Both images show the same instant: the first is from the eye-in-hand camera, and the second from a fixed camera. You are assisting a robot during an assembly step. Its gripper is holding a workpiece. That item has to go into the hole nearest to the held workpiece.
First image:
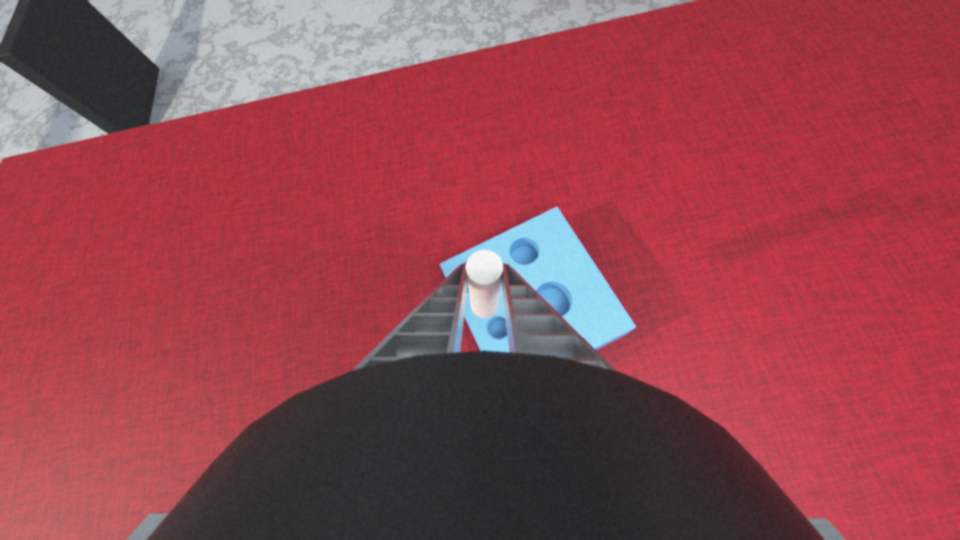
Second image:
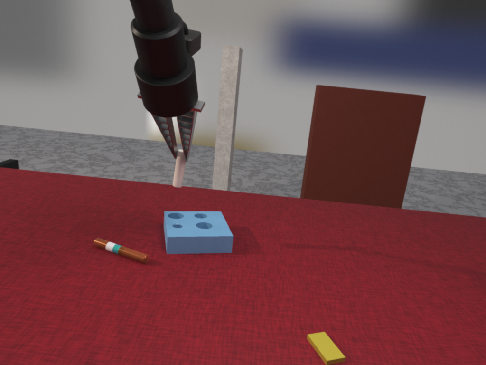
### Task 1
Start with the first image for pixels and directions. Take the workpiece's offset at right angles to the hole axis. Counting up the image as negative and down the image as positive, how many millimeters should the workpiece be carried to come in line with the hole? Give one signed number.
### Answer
-2.5 mm
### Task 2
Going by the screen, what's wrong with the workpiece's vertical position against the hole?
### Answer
It's low
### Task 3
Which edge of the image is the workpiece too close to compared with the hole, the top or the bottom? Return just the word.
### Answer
bottom
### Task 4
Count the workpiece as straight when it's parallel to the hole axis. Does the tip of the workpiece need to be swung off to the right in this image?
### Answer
Yes.
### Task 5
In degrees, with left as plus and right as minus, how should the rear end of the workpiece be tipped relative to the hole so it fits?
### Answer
+5.6°
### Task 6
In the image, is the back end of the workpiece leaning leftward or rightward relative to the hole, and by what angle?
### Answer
Rightward, 5.6°
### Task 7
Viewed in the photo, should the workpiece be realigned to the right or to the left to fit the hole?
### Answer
Right
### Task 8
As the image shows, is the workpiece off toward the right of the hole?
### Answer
No
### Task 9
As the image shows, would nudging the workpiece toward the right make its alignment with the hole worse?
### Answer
No
